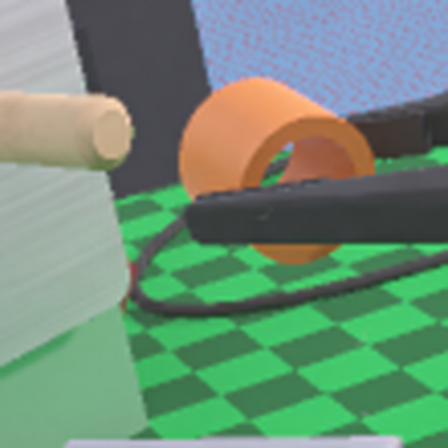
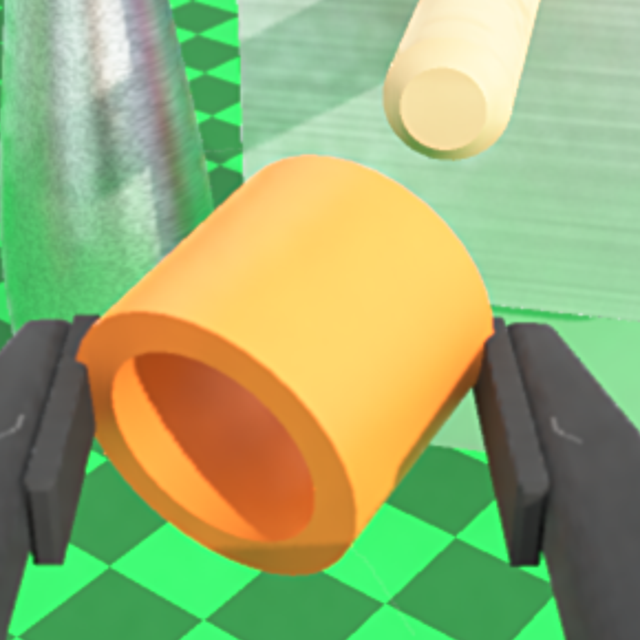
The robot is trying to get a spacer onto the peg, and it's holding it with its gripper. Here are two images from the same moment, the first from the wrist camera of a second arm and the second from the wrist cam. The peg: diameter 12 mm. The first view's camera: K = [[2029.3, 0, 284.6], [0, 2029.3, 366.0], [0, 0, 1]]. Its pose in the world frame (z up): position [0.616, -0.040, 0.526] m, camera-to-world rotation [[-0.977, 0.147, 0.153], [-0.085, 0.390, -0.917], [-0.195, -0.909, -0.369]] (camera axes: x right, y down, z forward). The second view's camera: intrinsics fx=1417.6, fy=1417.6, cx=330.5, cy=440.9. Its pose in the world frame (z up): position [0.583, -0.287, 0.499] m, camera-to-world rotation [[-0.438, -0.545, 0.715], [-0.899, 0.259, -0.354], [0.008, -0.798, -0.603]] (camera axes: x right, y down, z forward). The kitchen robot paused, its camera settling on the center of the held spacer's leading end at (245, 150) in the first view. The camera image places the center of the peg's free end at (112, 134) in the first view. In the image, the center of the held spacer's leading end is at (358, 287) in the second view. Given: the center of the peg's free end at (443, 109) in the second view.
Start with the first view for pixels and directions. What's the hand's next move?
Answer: Tilt the spacer's rear end 15° toward the top of the picture and 15° further from the camera, pivoting on its leading end. Shift the spacer 0.0015 m further from the camera. Then guide it straight on.

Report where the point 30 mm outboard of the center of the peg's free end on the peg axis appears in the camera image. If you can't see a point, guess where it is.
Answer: (244, 143)

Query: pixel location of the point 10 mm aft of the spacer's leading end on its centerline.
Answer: (277, 170)

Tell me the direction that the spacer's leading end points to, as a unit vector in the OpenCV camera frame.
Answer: [-0.48, -0.39, 0.79]

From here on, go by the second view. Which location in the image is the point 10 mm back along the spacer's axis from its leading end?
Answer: (285, 368)

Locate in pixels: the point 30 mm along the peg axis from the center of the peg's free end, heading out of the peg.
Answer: (386, 273)

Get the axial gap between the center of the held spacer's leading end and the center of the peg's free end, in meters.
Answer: 0.0317

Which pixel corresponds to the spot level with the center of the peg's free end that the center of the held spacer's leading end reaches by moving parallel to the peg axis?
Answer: (424, 111)

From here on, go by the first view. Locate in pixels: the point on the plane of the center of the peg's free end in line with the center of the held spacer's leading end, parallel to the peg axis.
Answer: (104, 140)
